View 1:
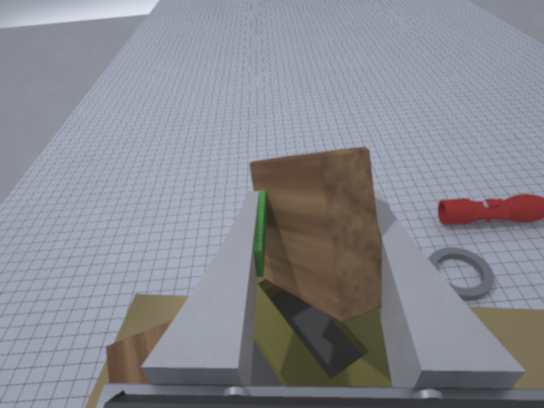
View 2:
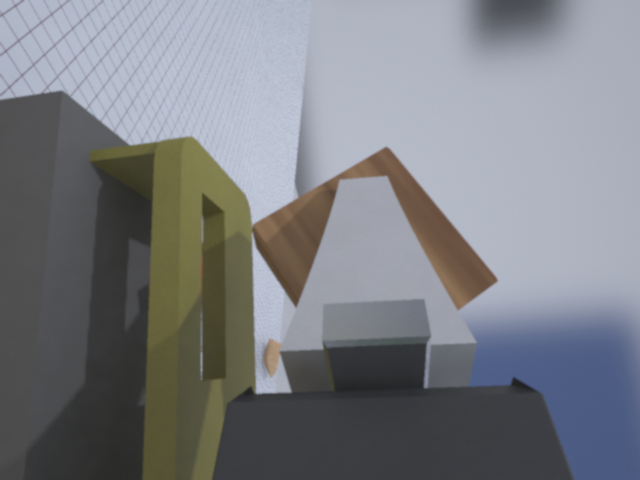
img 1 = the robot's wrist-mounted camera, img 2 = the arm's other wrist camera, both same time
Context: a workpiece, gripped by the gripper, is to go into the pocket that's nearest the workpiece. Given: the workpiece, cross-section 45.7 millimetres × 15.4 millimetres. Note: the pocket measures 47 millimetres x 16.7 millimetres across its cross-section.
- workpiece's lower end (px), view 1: [318, 292]
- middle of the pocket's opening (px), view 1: [308, 314]
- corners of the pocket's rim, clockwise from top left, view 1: [257, 283], [291, 264], [369, 351], [330, 379]
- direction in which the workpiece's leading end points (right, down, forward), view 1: [0.15, 0.98, 0.12]
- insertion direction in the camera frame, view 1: [0.08, 0.76, 0.65]
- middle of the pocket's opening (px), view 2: [214, 286]
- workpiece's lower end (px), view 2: [299, 308]
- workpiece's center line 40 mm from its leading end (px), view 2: [421, 227]
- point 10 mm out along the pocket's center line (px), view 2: [250, 283]
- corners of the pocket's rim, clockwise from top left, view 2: [202, 192], [224, 211], [226, 378], [201, 381]
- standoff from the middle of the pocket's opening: 22.7 mm
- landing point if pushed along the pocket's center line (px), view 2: [213, 315]
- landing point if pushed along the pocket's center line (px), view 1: [319, 330]
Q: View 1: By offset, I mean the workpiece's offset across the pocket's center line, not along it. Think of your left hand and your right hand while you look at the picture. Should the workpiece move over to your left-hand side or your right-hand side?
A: It should move over to the left-hand side.
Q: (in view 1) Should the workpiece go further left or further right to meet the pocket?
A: left
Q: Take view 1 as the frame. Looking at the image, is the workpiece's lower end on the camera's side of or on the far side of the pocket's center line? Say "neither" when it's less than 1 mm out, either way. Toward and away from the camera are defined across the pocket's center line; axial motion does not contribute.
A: camera's side
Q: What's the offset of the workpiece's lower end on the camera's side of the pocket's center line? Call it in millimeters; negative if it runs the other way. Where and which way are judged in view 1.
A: 6.6
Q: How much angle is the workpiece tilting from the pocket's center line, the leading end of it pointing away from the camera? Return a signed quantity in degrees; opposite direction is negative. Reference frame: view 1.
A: -33
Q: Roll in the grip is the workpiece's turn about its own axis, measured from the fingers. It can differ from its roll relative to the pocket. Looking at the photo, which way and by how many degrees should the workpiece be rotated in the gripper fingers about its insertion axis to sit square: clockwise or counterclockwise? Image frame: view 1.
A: clockwise, 29°
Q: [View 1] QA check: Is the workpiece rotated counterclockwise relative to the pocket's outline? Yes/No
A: No
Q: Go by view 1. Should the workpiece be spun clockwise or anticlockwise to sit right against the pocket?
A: anticlockwise
